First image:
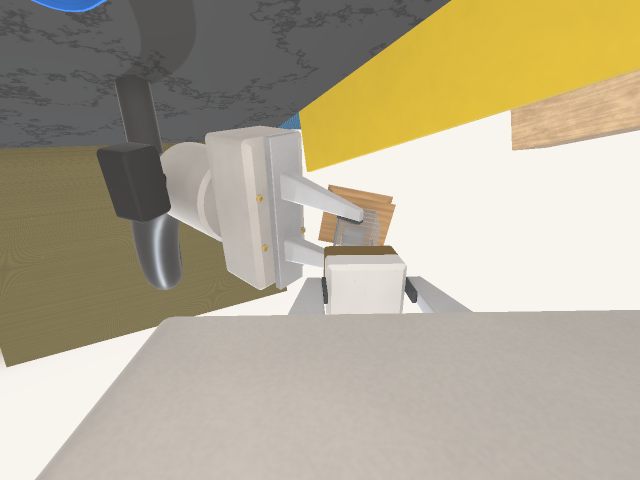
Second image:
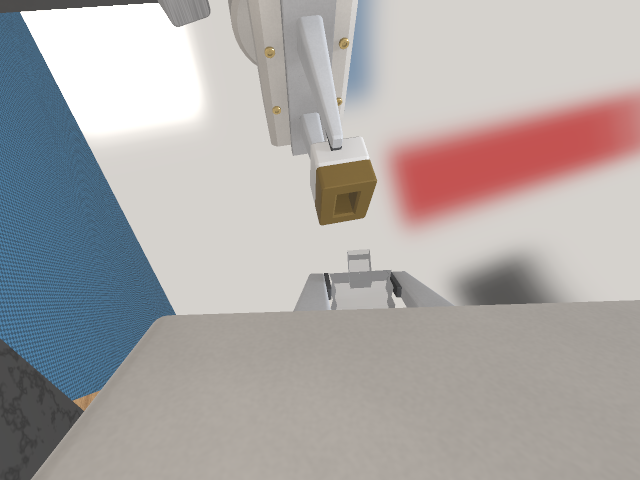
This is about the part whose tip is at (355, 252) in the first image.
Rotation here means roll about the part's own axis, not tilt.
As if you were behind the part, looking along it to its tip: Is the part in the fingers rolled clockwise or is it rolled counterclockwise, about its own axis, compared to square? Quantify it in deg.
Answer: 10° counterclockwise

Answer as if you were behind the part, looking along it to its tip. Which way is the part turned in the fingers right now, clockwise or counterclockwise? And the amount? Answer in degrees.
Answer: 10° counterclockwise
